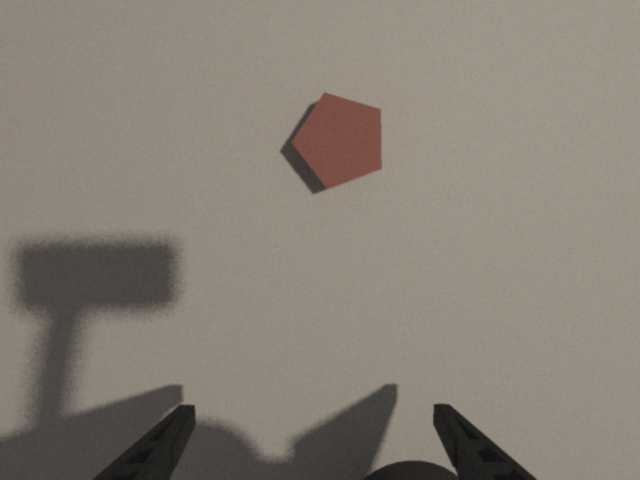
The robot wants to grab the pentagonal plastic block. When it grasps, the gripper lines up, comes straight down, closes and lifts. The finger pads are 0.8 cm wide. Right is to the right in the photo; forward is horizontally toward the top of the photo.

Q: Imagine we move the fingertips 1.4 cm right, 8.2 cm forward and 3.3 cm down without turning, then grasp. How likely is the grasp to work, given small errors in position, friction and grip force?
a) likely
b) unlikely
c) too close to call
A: b

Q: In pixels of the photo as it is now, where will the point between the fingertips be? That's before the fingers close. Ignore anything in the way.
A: (347, 194)

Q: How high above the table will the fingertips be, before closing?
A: 0.5 cm

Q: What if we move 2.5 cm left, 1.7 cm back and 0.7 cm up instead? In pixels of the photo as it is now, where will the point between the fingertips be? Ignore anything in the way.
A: (247, 467)
